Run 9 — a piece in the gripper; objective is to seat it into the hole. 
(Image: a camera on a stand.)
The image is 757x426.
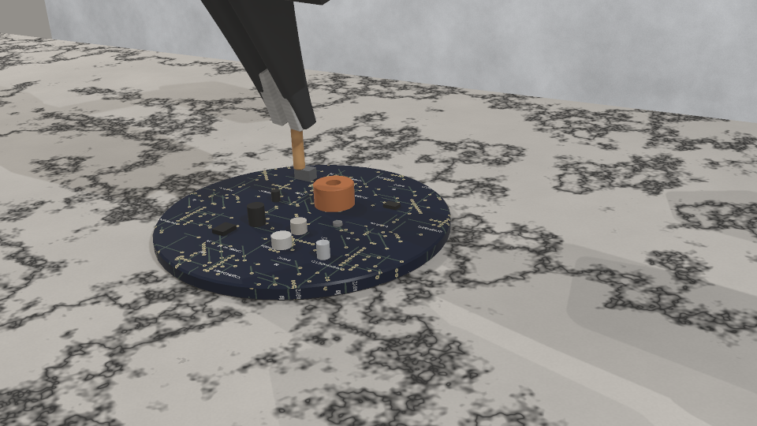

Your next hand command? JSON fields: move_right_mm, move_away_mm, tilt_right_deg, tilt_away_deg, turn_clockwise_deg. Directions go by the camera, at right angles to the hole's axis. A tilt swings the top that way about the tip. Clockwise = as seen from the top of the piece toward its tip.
{"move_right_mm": 13.0, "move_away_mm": 0.0, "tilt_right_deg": 0, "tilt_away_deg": 0, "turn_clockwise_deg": 0}
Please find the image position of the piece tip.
x=299, y=168
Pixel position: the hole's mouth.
x=333, y=182
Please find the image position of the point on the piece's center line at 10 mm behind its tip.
x=297, y=144
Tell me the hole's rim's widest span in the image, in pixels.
15
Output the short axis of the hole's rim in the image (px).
6
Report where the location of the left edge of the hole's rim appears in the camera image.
x=325, y=183
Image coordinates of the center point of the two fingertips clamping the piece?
x=294, y=121
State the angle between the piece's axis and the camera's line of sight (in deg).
70
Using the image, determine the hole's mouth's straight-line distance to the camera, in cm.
31.4 cm
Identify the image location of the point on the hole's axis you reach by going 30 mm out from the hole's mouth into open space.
x=329, y=109
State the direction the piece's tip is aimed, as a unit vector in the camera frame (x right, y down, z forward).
[0.03, 0.91, 0.40]
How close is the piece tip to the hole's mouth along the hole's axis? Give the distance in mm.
7.0 mm
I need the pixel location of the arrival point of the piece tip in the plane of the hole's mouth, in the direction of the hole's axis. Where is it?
x=300, y=184
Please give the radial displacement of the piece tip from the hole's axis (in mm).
13.0
